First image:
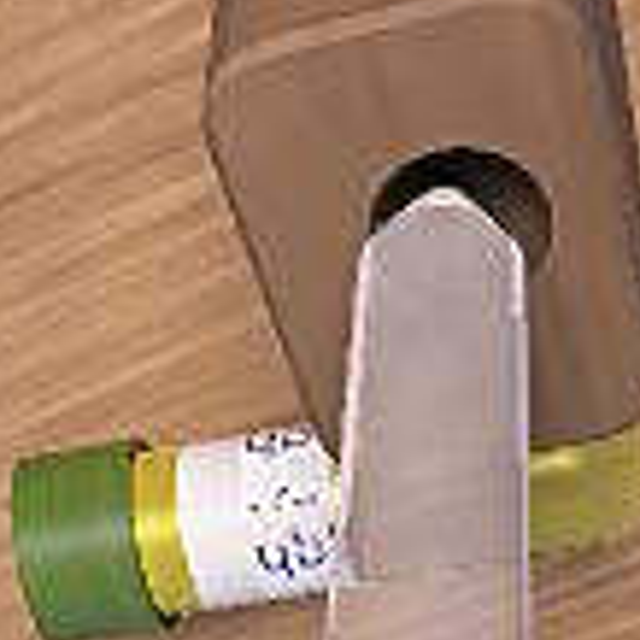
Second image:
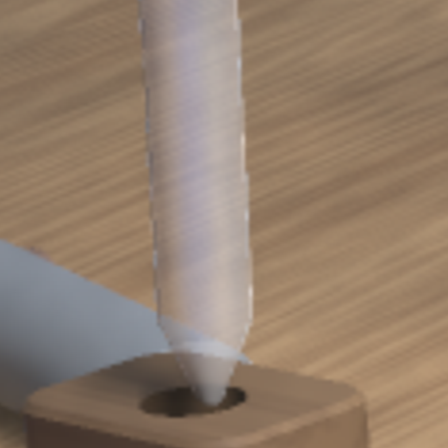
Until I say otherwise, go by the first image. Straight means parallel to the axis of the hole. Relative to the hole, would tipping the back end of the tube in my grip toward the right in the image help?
Yes
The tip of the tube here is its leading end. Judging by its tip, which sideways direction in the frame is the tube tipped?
Right
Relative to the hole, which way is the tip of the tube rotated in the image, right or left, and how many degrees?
Right, 2 degrees
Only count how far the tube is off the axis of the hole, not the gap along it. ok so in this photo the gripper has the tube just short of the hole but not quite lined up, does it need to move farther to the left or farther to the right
farther to the right
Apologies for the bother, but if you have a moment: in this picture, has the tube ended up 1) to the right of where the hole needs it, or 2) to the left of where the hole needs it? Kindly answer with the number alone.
2
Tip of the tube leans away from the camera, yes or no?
Yes
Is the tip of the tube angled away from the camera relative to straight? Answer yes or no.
yes
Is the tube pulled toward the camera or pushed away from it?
pulled
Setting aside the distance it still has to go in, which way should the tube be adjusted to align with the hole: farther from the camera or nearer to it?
Farther
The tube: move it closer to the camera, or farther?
Farther
